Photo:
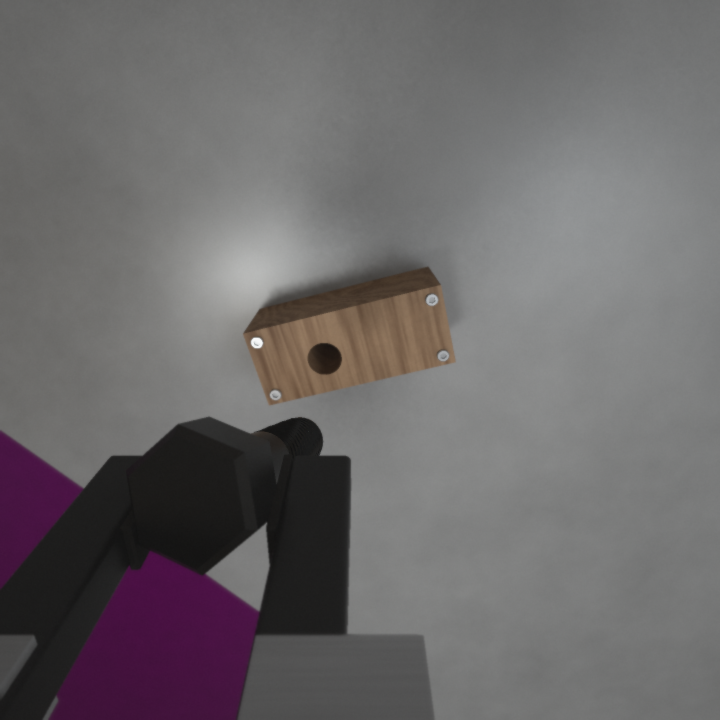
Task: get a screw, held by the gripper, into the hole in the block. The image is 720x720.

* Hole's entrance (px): (324, 359)
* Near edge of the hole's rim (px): (327, 343)
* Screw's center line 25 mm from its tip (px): (272, 455)
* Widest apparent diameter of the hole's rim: 35 px
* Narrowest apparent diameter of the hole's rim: 32 px
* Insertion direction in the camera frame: [-0.01, -0.38, 0.93]
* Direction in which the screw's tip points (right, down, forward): [0.19, 0.00, 0.98]
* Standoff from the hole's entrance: 81.4 mm
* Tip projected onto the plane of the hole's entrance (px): (319, 350)
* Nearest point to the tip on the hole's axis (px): (309, 452)
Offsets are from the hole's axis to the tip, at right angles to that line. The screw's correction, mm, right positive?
3.4 mm
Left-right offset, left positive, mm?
3.4 mm
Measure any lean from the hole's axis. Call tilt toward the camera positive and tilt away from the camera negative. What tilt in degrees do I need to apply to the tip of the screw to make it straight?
+20°
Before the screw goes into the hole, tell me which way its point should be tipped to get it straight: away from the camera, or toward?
Toward
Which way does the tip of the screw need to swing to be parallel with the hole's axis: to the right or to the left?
Left
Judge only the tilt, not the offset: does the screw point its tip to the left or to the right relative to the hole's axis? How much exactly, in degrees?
15° right
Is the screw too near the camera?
Yes
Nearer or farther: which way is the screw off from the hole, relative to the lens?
Nearer
